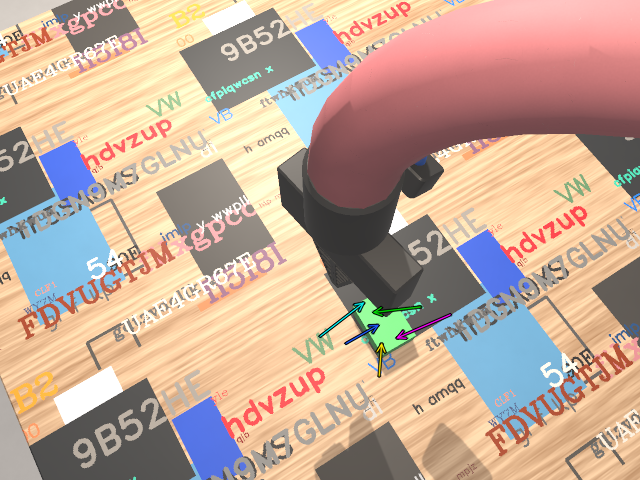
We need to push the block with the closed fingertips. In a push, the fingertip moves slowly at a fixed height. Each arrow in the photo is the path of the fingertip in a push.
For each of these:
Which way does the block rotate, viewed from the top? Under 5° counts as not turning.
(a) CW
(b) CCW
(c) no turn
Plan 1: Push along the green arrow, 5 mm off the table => b
